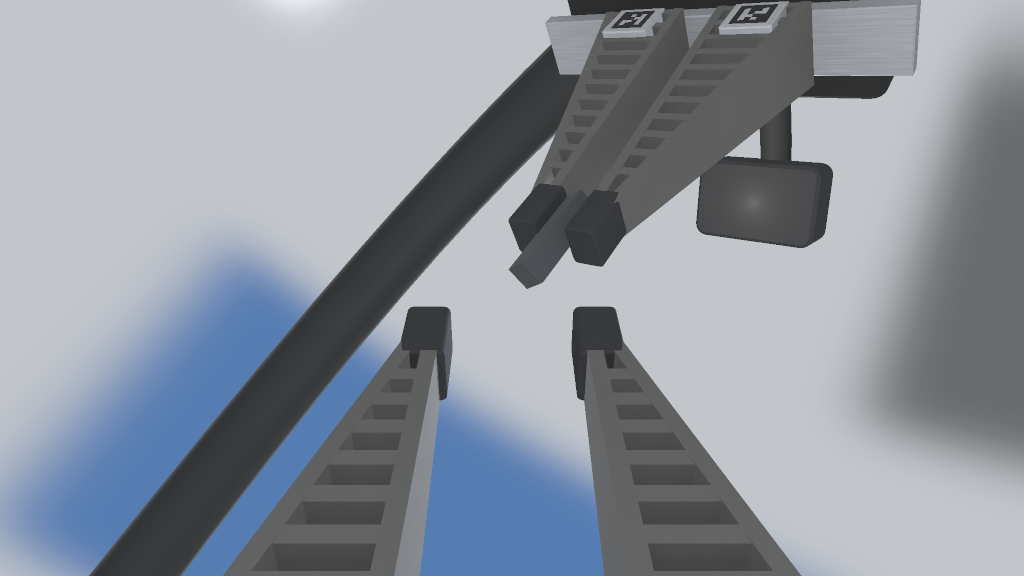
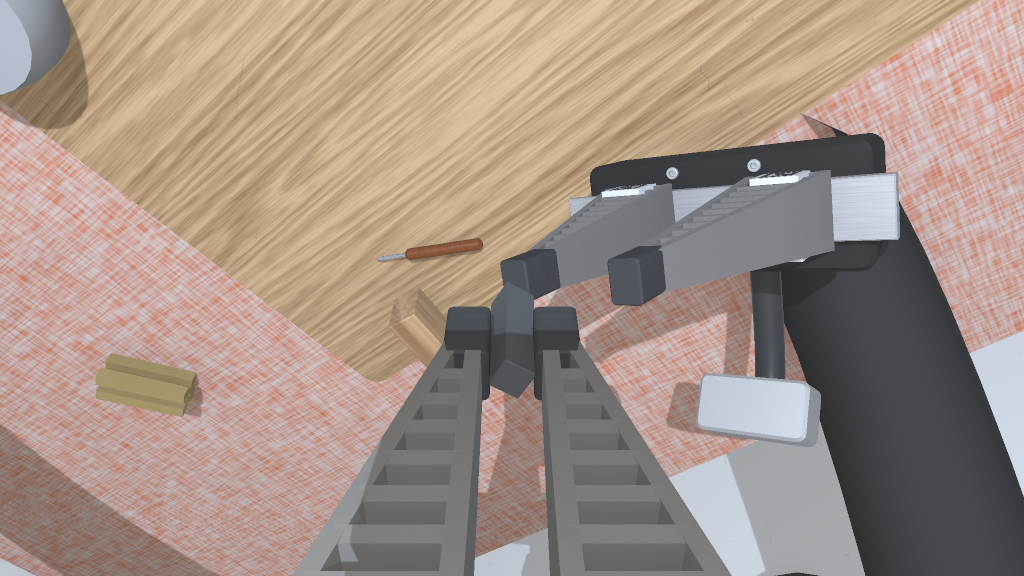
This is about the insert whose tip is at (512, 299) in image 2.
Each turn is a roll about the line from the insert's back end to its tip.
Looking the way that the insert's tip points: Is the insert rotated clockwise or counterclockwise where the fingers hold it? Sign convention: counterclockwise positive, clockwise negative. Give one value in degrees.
-31
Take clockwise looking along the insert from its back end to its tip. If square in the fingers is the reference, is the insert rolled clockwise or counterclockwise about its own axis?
Clockwise
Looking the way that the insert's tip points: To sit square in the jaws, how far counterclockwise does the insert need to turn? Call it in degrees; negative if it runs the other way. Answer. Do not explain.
31
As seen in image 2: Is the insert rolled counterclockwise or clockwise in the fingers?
Clockwise
